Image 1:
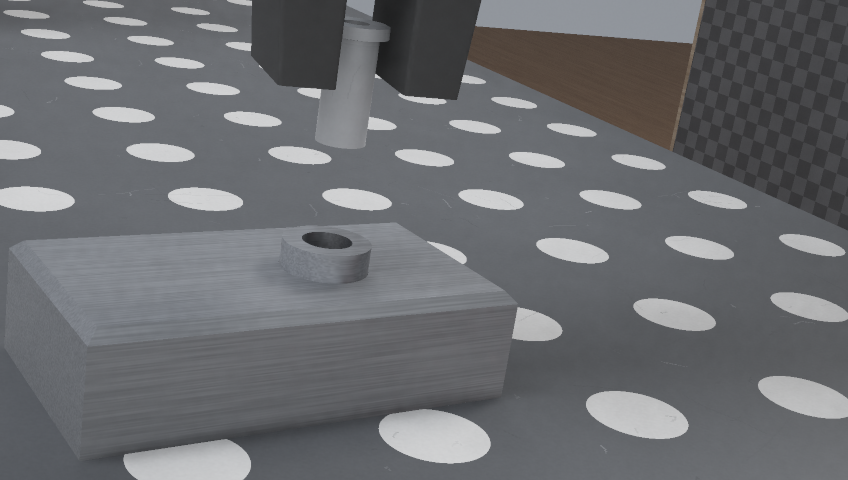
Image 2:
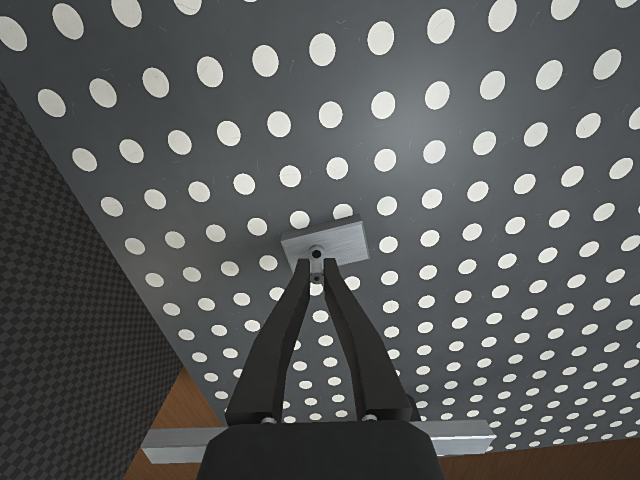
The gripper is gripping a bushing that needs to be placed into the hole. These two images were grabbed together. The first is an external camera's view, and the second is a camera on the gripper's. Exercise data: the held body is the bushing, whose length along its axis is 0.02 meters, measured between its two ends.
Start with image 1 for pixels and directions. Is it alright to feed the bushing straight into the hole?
Yes. It's lined up and straight, so guide it straight in.
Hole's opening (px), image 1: (327, 240)
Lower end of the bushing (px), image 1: (340, 141)
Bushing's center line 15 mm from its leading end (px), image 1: (351, 54)
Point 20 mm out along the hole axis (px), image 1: (341, 128)
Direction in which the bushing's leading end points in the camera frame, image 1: [-0.15, 0.94, 0.30]
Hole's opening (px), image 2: (316, 254)
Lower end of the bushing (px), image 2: (316, 264)
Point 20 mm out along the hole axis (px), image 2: (316, 266)
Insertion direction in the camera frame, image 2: [-0.02, -0.45, 0.89]
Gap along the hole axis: 18 mm
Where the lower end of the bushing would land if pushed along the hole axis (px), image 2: (316, 254)
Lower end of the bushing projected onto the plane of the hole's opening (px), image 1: (327, 240)
